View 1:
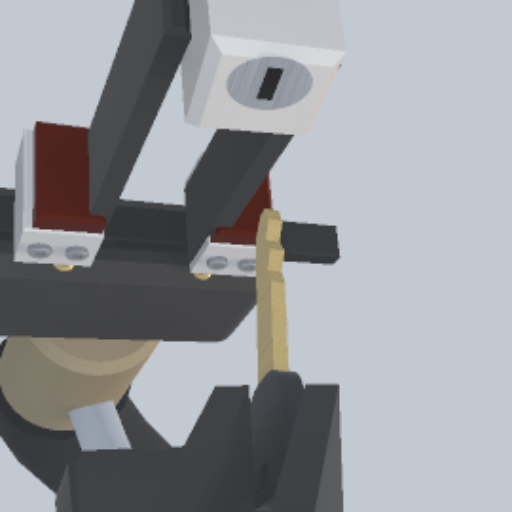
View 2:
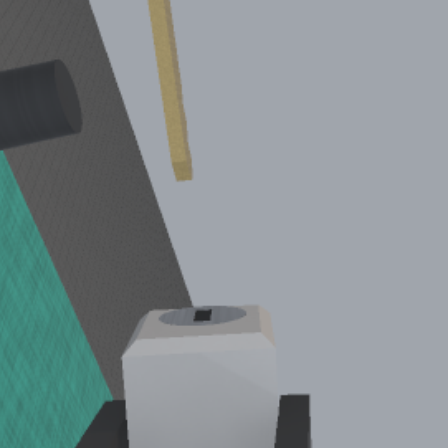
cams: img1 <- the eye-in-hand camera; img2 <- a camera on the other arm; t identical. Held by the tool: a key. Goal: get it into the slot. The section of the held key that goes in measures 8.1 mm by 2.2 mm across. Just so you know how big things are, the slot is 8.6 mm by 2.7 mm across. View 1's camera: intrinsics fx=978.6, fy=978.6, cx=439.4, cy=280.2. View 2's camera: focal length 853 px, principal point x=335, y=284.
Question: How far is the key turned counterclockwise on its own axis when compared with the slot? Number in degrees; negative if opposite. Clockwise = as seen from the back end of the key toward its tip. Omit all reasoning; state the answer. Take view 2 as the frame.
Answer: -3
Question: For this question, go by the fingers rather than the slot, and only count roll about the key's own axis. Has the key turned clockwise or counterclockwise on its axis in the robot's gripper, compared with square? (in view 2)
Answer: Clockwise
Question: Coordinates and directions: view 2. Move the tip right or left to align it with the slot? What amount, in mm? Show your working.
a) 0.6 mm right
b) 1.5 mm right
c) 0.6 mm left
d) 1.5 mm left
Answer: Tip at x=184, y=180, slot at x=202, y=315
Gap along the axis ≈ 22.2 mm
Pushed straight in, it lands at x=194, y=322
Its miss has a component of 9.2 px left
Scale that way ≈ 6.34 px/mm
Offset = 9.2 / 6.34 = 1.5 mm
So: b
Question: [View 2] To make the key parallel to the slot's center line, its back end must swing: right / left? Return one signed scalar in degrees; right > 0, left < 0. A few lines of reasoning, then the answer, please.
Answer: Tip at x=184, y=180
20 mm back along its center line: x=165, y=44
If it were straight, that would be at x=176, y=44
The difference has a component of 10.6 px left
At about 6.88 px/mm, that's 10.6 / 6.88 = 1.5 mm
Its back end leans asin(1.5 / 20) = 4° that way, so its tip points right
So: 4
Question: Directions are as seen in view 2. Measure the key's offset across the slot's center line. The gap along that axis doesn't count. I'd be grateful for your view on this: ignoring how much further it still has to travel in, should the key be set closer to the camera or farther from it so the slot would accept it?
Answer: farther
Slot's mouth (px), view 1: x=269, y=84
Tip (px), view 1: x=269, y=213
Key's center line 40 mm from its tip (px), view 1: x=275, y=458
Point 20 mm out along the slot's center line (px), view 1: x=282, y=187
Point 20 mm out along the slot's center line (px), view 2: x=195, y=192
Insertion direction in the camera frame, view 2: [0.03, 0.98, 0.19]
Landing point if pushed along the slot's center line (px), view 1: x=256, y=99
